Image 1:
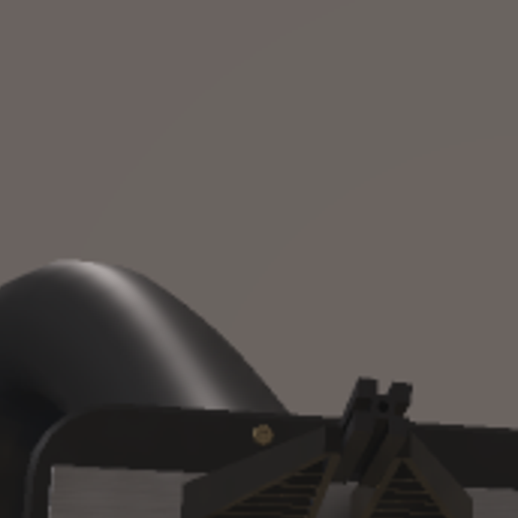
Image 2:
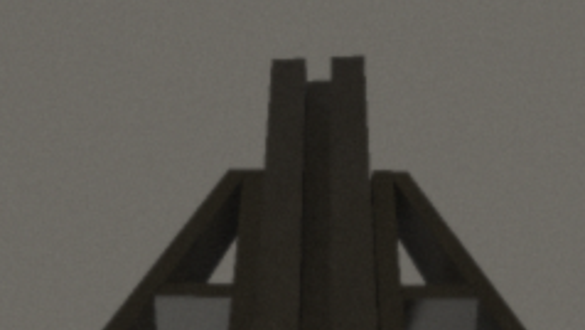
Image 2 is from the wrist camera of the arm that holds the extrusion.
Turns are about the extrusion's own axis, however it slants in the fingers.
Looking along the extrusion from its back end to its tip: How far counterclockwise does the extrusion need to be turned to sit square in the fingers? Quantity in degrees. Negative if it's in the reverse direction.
-4

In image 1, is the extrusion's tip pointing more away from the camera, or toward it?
Toward
